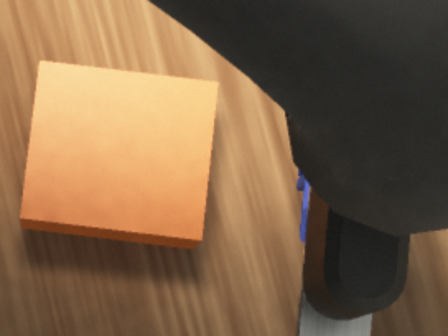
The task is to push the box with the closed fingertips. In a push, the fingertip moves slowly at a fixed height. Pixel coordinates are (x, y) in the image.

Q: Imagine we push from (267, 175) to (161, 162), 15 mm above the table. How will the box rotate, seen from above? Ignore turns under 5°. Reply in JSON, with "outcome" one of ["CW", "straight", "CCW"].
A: {"outcome": "straight"}
